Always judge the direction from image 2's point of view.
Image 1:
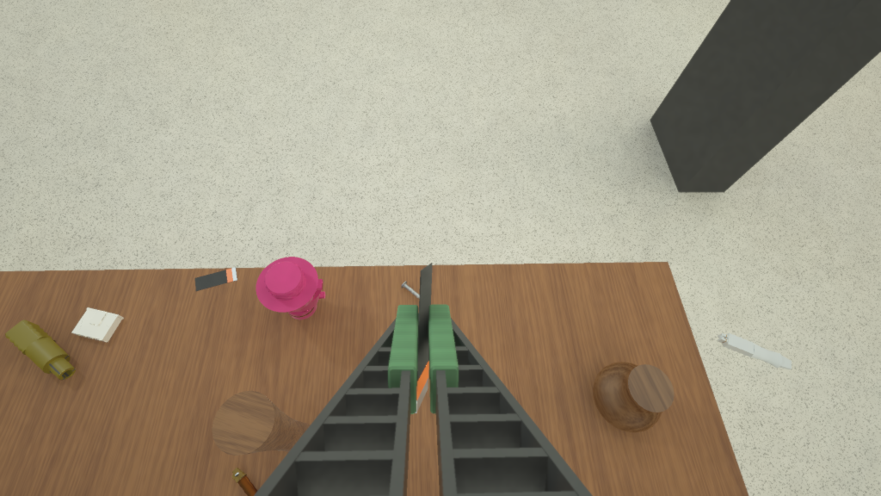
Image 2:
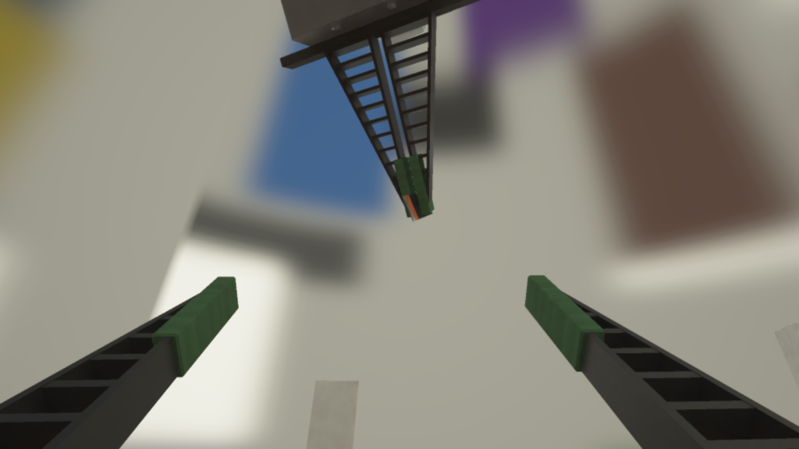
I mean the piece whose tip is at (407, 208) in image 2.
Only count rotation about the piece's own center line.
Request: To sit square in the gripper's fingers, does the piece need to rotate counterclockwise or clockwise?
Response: Clockwise
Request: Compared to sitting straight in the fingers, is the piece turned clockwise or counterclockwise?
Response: Counterclockwise
